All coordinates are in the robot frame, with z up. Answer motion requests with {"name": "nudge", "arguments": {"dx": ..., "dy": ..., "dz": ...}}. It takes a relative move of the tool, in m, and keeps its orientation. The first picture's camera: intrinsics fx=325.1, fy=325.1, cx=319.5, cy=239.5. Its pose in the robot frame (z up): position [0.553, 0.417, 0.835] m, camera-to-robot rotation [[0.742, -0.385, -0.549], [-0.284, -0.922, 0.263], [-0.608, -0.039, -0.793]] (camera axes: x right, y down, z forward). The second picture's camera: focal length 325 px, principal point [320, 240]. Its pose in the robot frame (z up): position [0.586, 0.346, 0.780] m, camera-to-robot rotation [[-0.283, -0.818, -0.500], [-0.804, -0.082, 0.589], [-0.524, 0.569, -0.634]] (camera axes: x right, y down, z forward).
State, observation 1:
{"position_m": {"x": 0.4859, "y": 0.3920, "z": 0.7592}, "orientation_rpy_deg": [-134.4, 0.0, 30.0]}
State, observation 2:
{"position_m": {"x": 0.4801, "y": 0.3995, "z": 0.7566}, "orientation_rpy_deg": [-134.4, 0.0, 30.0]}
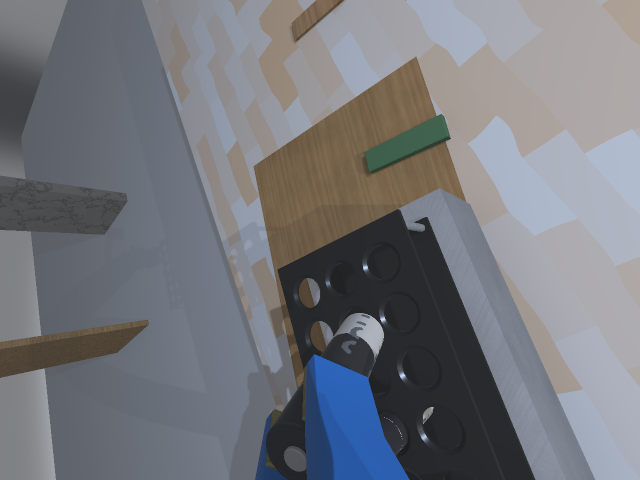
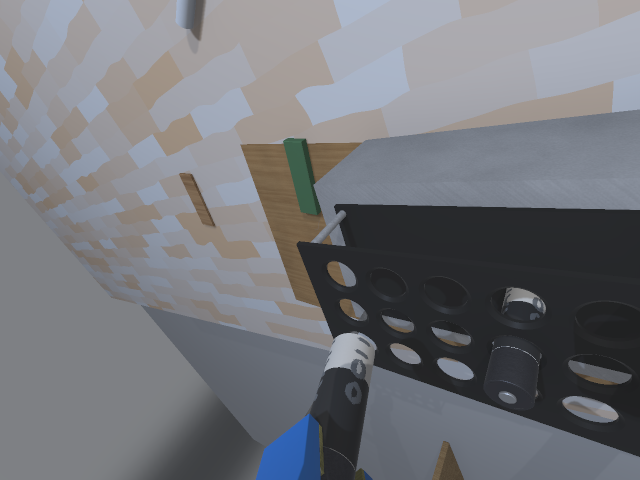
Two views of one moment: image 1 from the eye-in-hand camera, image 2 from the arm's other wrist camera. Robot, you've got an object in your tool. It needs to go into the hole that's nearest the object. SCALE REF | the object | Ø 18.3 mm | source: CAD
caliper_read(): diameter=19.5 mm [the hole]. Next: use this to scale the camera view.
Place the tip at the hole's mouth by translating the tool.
{"name": "nudge", "arguments": {"dx": -0.0008, "dy": 0.0027, "dz": -0.0414}}

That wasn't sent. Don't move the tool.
{"name": "nudge", "arguments": {"dx": 0.0000, "dy": 0.0000, "dz": 0.0000}}

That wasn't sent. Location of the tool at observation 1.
{"x": 0.4859, "y": 0.3920, "z": 0.7592}
